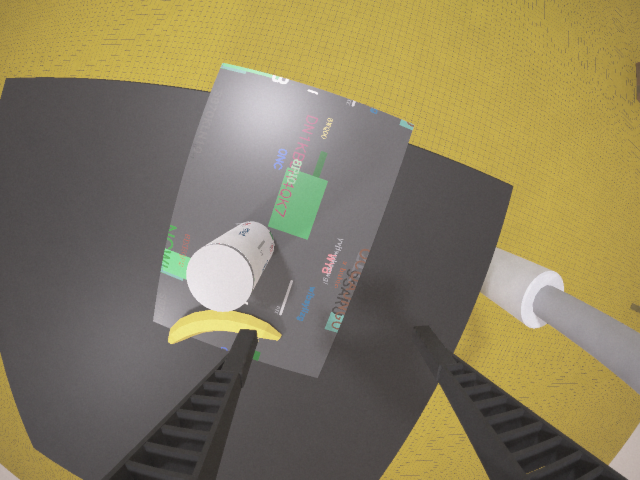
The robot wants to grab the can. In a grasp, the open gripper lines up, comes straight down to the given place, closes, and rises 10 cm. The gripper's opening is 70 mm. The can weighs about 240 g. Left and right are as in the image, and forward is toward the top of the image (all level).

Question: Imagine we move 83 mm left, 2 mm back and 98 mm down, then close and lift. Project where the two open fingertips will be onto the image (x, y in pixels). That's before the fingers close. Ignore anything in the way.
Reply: (177, 273) and (262, 275)

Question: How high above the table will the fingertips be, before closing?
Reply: 126 mm

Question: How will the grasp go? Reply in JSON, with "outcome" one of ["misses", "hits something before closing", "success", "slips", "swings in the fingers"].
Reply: {"outcome": "success"}

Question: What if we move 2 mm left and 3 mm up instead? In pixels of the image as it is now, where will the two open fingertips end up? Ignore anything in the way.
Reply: (252, 339) and (409, 336)

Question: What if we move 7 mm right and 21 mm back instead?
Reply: (276, 373) and (420, 368)

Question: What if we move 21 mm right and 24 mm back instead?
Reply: (304, 379) and (443, 370)

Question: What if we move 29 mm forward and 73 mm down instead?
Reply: (274, 241) and (381, 240)
